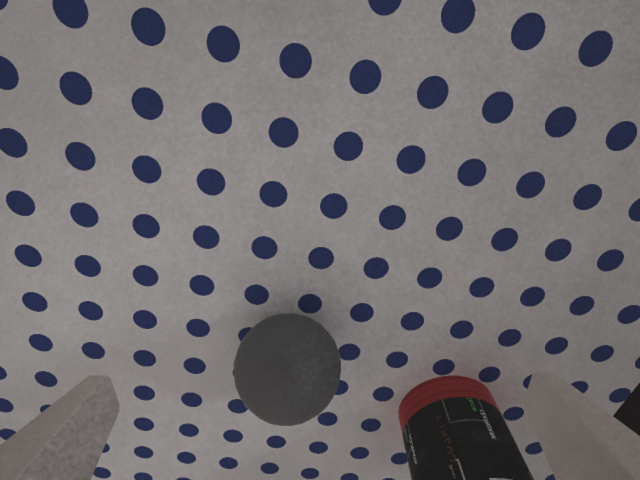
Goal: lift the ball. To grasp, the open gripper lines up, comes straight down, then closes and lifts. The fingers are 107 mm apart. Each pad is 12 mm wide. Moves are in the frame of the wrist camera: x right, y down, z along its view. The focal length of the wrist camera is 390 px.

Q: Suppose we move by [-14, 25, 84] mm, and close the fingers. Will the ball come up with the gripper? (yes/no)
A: yes

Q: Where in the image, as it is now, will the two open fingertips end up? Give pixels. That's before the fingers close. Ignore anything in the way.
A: [179, 375] and [404, 373]

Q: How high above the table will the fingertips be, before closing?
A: 26 mm

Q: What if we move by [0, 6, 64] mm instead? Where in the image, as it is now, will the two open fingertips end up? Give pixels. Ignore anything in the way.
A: [194, 345] and [447, 343]
